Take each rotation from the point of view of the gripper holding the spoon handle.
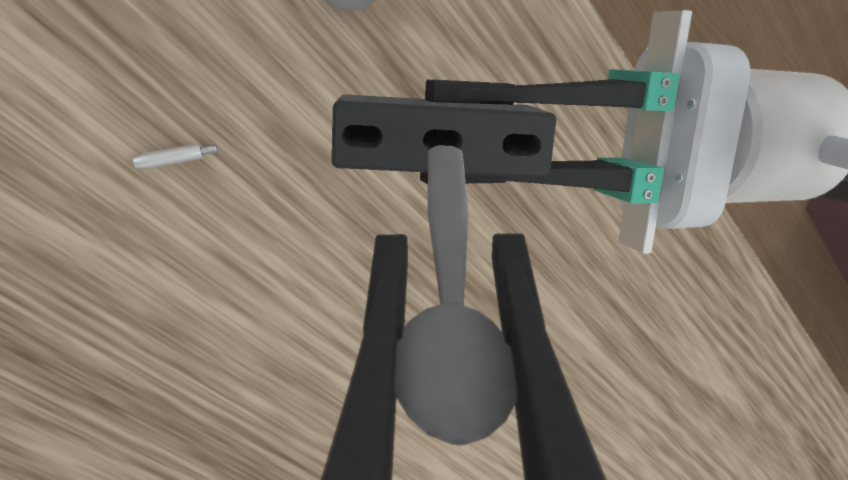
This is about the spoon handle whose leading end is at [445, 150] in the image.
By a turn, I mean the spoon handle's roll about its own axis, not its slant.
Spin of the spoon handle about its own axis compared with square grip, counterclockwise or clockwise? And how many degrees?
4° clockwise
